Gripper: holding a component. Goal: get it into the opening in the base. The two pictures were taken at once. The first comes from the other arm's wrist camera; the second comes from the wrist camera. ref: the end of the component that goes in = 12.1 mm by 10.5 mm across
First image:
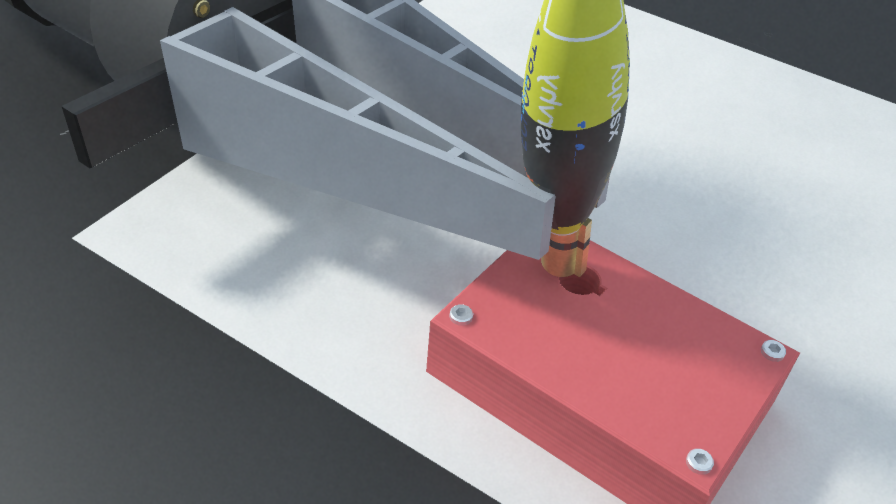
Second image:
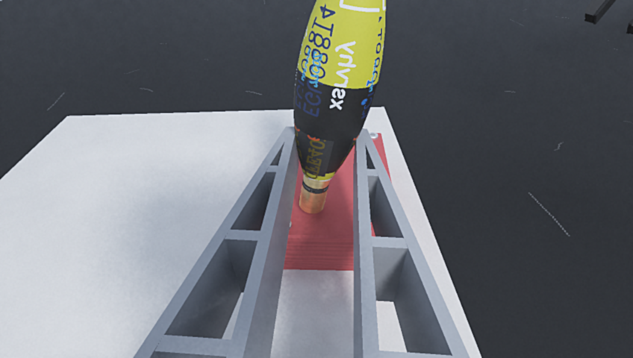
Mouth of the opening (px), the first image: [579, 278]
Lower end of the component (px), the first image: [561, 262]
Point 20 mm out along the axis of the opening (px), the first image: [593, 223]
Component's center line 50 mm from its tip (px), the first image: [572, 123]
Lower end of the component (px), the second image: [311, 204]
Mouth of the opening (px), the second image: [311, 199]
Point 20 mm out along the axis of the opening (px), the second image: [310, 162]
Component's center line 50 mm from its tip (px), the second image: [332, 98]
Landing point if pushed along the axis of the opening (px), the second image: [311, 209]
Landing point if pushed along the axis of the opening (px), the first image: [559, 268]

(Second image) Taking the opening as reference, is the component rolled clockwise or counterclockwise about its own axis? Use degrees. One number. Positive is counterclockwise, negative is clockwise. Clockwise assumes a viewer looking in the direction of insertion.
-1

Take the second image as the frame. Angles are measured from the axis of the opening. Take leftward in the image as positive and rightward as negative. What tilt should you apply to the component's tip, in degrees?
-9°

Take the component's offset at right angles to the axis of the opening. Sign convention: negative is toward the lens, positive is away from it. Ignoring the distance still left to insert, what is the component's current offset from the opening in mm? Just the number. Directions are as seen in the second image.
-6.0

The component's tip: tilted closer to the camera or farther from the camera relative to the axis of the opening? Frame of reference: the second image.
Farther

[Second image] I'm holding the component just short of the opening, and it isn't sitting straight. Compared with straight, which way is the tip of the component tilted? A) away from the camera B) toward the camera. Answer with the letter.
A

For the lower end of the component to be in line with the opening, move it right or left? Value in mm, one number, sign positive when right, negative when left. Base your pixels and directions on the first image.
5.7

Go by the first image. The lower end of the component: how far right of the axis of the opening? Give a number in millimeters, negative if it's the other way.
-5.7
